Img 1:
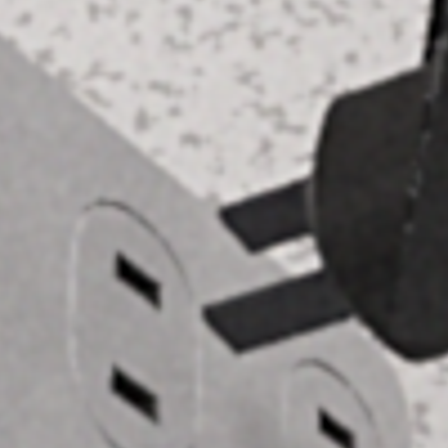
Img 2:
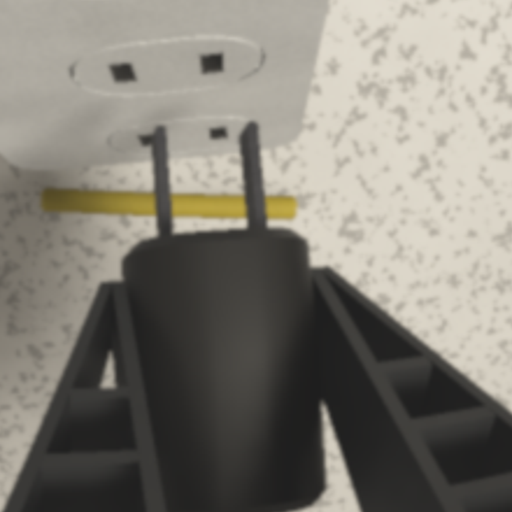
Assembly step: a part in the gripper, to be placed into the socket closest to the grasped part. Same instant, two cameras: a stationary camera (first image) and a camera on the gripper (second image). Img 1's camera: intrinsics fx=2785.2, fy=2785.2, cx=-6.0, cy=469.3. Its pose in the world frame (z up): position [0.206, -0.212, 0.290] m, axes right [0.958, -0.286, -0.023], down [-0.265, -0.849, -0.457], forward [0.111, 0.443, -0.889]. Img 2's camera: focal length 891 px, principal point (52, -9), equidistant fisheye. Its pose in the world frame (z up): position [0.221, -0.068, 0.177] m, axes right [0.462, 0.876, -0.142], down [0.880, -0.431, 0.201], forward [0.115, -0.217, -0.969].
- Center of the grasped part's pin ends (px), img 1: (224, 281)
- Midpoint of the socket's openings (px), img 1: (136, 337)
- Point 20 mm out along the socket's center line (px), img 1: (313, 279)
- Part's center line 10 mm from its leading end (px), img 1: (313, 252)
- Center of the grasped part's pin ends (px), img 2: (203, 129)
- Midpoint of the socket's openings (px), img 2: (167, 68)
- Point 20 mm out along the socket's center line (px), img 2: (178, 207)
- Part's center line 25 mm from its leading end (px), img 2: (217, 308)
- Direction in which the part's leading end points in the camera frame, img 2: [-0.03, -0.90, 0.42]
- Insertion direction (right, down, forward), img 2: [-0.03, -0.90, 0.42]
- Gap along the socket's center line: 9 mm
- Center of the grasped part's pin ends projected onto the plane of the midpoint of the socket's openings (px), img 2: (197, 69)
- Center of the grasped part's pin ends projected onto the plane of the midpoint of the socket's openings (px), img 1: (147, 307)

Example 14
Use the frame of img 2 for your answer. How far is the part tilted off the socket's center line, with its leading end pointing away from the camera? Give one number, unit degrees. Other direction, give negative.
0

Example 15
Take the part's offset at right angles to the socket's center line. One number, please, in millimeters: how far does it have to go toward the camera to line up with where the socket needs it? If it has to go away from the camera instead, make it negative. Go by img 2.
+2 mm

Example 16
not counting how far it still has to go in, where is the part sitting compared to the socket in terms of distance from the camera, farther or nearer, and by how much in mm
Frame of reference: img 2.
farther, 2 mm

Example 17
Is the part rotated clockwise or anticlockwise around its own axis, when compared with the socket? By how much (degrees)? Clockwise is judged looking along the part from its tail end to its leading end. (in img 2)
Clockwise, 11°

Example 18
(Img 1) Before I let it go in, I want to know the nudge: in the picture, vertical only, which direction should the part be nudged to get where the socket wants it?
Down

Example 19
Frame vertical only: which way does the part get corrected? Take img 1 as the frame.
Toward the bottom
